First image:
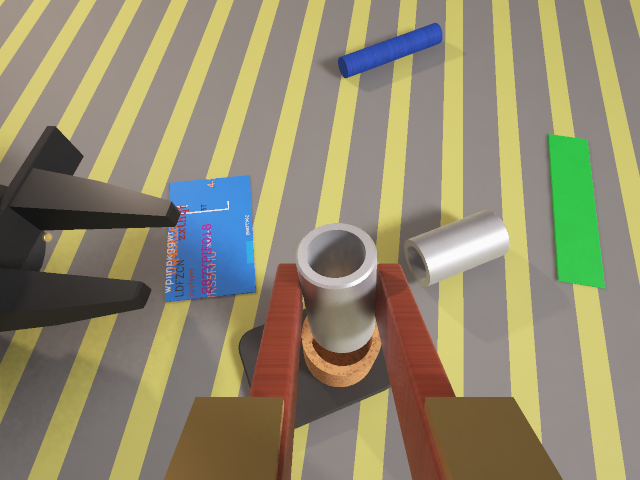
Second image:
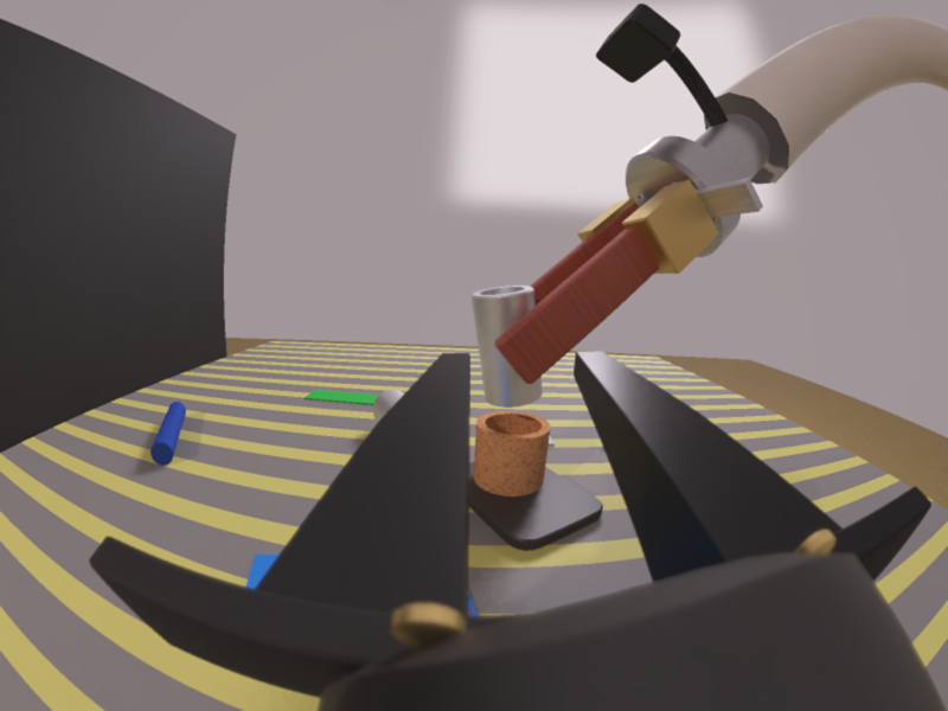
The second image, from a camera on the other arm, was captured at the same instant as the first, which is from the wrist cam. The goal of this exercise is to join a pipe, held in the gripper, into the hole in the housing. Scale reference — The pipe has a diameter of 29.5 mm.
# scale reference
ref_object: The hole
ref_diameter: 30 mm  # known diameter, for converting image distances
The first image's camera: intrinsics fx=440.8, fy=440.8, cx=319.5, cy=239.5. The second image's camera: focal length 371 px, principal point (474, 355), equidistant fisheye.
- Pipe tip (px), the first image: (342, 322)
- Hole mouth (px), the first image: (341, 334)
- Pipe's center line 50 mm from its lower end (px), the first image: (336, 257)
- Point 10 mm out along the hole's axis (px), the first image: (342, 328)
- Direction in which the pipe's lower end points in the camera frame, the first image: [0.08, 0.62, 0.78]
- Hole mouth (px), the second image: (513, 423)
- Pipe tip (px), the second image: (513, 394)
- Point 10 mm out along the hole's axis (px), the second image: (514, 405)
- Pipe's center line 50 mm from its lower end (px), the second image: (503, 296)
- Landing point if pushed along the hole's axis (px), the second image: (511, 424)
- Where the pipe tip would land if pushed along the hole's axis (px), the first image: (340, 332)
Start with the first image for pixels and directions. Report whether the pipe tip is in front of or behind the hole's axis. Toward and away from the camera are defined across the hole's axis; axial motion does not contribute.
Behind
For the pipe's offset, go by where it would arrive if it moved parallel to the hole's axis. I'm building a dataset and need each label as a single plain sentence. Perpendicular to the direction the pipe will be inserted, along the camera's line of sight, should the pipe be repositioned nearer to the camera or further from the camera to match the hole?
It should be repositioned nearer to the camera.
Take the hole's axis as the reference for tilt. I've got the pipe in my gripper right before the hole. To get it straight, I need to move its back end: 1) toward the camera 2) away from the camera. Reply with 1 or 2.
1
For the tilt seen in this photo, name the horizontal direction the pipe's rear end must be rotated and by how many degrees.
Right, 7°
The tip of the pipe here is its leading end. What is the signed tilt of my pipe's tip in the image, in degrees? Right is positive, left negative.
7°
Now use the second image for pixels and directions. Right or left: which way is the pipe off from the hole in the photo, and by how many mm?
Left, 1.1 mm
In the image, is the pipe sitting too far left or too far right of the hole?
Left
